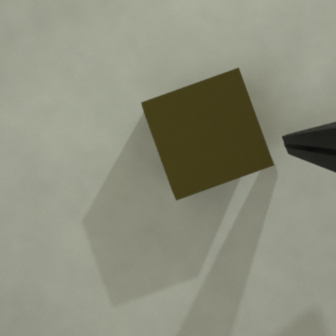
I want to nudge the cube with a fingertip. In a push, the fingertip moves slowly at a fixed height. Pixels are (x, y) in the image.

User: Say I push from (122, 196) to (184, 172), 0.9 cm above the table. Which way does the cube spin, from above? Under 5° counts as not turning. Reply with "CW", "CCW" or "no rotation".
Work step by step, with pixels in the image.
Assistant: In the image, it goes mostly right.
The center of mass is at (200, 135).
The push's line passes below the center of mass.
Pushing right, below the center of mass, turns it counterclockwise.
Answer: CCW
